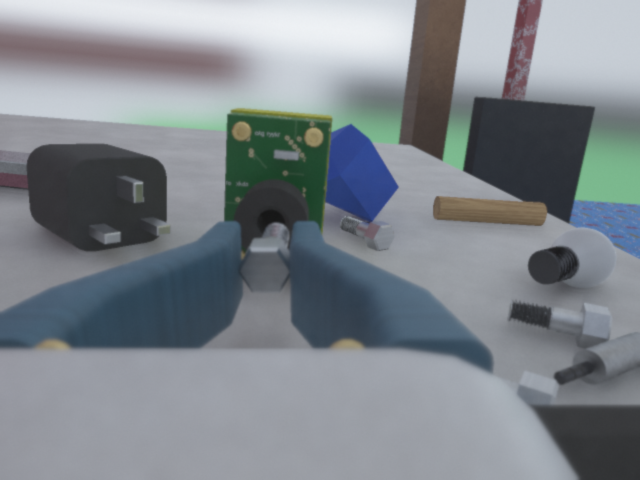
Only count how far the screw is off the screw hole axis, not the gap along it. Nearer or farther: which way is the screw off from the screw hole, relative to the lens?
Nearer
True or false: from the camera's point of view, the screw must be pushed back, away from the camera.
True
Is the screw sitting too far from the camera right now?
No
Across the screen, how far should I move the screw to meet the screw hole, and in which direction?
3 mm to the left
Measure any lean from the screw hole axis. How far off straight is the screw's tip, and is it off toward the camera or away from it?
3°, toward the camera
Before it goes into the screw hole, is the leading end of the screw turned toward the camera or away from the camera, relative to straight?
toward
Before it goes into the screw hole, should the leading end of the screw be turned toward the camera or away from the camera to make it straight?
away
